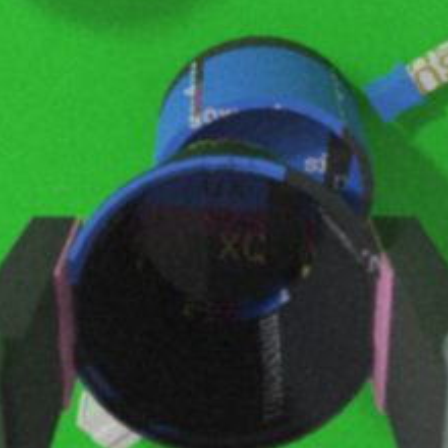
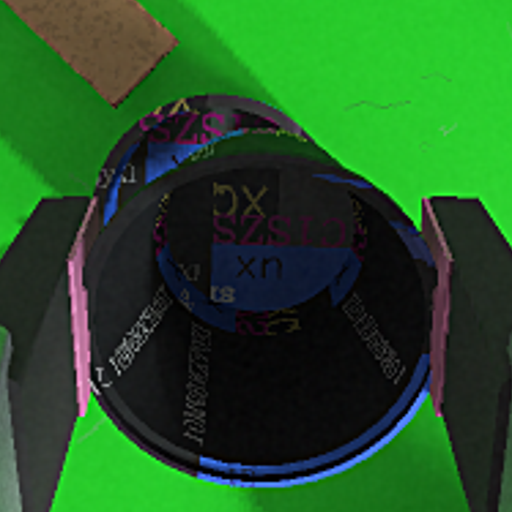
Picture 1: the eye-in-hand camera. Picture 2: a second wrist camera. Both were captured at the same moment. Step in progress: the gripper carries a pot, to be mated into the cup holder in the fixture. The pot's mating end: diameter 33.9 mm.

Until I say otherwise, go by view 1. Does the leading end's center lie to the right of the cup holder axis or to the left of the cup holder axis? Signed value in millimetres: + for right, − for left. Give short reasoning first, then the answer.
Leading end at [223, 223], cup holder at [262, 196]
Gap along the axis ≈ 9.2 mm
Pushed straight in, it lands at [223, 198]
Its miss has a component of 39.2 px left
Scale that way ≈ 4.99 px/mm
Offset = 39.2 / 4.99 = 7.9 mm
Answer: -7.9
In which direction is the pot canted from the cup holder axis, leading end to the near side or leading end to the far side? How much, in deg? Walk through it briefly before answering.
Leading end at [223, 223]
30 mm back along its center line: [223, 285]
If it were straight, that would be at [225, 323]
The difference has a component of 35.0 px to the near side
At about 4.7 px/mm, that's 35.0 / 4.7 = 7.4 mm
Its rear end leans asin(7.4 / 30) = 14° that way, so its leading end points to the far side
Answer: 14° to the far side
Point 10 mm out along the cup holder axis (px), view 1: [264, 224]
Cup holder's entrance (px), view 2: [215, 219]
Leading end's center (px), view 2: [260, 223]
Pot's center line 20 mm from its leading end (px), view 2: [260, 269]
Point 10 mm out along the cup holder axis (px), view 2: [213, 225]
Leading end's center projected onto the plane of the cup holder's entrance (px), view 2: [260, 218]
